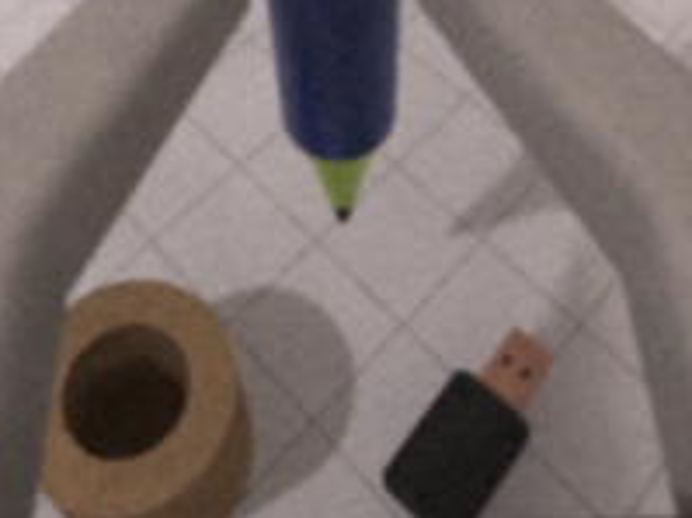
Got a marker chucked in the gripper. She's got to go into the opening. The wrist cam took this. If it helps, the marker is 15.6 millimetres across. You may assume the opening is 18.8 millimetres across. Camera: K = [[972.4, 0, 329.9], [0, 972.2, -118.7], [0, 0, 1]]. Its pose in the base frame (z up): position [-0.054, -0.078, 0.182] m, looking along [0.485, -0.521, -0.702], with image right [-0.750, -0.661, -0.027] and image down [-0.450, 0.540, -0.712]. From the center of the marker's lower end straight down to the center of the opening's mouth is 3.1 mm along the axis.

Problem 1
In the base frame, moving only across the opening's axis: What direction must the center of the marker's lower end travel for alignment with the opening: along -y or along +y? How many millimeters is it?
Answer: 39.4 mm +y

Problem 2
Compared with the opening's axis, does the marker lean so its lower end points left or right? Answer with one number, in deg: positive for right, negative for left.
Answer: 1

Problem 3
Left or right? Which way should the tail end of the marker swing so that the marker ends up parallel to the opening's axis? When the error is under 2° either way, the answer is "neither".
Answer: neither

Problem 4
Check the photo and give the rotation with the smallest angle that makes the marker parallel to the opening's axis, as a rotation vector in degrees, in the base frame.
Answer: [2, 2, 0]

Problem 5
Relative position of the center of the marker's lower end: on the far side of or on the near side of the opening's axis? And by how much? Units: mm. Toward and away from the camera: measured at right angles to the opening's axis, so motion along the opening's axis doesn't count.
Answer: 14.2 mm to the far side

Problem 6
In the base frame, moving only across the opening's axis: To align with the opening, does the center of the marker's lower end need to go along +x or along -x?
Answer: +x

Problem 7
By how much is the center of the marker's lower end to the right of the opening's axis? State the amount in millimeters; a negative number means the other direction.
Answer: 37.7

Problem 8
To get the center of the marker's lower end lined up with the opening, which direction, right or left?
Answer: Left

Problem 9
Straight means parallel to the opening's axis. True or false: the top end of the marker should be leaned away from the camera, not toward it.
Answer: True

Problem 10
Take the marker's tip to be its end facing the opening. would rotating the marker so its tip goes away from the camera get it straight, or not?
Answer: no

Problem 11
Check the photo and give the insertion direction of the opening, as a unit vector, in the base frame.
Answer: [0.00, 0.00, -1.00]

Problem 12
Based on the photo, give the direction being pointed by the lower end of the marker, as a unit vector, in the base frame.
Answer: [0.03, -0.03, -1.00]

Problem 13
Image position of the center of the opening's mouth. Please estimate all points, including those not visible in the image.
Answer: (126, 389)

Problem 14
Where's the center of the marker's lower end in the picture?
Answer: (343, 219)

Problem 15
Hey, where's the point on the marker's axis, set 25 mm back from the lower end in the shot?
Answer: (340, 144)

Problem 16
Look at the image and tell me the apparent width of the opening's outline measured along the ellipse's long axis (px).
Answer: 144

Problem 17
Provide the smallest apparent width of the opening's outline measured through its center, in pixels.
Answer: 121

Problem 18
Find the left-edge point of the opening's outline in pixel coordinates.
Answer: (61, 409)

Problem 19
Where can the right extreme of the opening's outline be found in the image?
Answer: (189, 369)

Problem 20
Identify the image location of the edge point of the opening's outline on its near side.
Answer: (135, 458)

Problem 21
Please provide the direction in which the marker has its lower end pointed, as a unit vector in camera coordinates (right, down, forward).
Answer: [0.03, 0.68, 0.73]

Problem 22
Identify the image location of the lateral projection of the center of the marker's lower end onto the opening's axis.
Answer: (122, 381)

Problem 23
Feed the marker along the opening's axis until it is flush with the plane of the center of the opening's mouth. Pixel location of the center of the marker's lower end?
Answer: (343, 227)
